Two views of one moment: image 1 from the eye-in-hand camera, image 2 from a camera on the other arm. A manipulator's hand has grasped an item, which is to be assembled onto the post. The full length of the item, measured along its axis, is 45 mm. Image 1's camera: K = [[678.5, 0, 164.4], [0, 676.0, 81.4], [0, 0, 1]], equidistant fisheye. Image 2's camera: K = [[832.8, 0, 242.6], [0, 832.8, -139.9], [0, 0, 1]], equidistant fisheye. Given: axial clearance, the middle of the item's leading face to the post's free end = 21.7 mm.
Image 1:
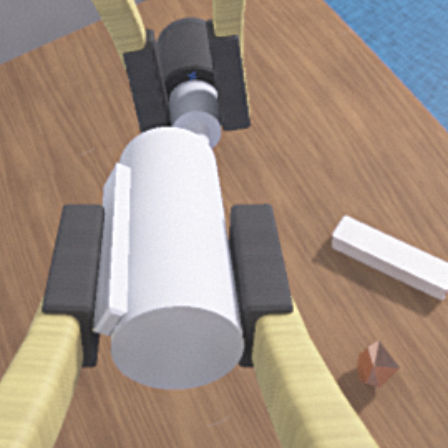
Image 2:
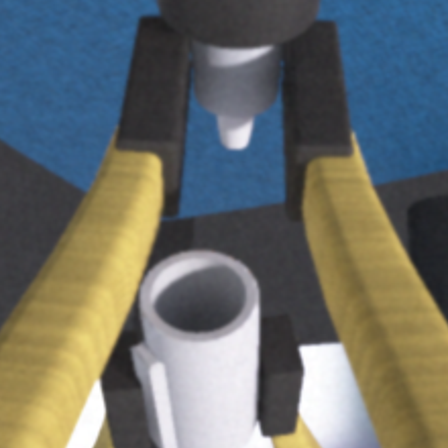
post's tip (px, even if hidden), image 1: (198, 155)
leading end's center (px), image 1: (167, 167)
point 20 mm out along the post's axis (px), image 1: (201, 209)
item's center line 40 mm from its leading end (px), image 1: (176, 325)
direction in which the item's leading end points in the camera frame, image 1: [-0.03, -0.46, 0.89]
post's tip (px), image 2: (234, 139)
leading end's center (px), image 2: (198, 294)
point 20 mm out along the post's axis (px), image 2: (232, 227)
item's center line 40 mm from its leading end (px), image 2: (207, 410)
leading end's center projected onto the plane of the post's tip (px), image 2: (197, 202)
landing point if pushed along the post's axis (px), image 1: (167, 110)
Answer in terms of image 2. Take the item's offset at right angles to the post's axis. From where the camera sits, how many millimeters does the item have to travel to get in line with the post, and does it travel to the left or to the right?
5 mm, to the right
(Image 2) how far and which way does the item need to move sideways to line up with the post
5 mm right
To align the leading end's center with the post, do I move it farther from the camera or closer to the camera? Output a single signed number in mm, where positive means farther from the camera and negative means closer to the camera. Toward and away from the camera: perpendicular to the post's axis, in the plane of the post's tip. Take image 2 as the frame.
+12
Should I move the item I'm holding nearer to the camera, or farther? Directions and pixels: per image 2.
I should move it farther.
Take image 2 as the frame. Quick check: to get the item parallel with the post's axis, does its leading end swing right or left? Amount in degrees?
right, 2°
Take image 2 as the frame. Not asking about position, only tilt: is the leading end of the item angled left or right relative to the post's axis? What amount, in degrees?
left, 2°
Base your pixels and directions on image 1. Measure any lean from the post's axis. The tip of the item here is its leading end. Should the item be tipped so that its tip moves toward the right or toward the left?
Its tip should move toward the right.
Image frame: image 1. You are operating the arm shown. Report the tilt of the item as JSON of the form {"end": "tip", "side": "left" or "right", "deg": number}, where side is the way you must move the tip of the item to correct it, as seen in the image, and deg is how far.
{"end": "tip", "side": "right", "deg": 2}
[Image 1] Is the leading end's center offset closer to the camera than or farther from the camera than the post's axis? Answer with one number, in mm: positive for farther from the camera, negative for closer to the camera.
-12
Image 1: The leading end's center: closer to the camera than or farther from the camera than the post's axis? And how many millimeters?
closer, 12 mm
